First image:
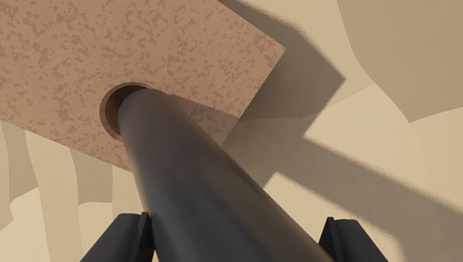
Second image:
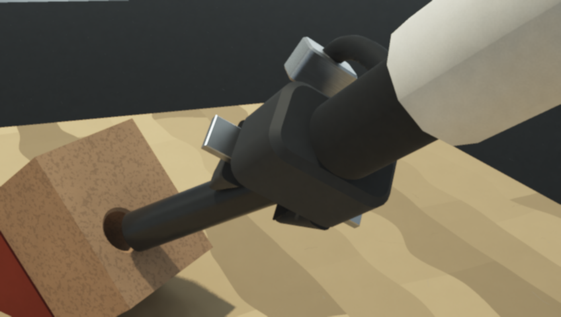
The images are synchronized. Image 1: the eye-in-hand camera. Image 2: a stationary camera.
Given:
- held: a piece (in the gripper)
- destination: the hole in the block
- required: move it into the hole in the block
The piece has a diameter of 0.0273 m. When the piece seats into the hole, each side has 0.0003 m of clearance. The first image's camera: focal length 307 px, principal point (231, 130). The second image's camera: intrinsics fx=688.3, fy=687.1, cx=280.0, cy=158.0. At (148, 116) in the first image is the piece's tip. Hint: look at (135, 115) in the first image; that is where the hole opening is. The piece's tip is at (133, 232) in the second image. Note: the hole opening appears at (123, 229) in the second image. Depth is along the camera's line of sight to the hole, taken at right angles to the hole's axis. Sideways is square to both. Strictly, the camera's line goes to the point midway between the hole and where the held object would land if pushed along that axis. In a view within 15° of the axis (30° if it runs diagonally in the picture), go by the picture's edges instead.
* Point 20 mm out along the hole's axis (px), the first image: (130, 133)
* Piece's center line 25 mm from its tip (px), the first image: (159, 135)
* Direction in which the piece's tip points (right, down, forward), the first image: [-0.41, -0.33, 0.85]
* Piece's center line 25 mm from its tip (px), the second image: (164, 221)
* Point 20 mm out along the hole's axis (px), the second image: (141, 218)
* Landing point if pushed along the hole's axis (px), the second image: (131, 234)
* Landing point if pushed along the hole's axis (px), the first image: (148, 114)
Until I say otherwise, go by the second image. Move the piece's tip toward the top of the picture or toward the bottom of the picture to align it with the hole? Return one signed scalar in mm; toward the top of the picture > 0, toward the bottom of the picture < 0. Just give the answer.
+5
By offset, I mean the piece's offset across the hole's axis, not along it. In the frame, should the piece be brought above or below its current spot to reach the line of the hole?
Above
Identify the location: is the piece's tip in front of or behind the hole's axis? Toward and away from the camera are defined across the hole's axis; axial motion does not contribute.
Behind
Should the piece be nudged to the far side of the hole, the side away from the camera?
No
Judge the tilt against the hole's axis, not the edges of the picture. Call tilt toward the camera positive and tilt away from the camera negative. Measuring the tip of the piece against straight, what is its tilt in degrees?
+11°
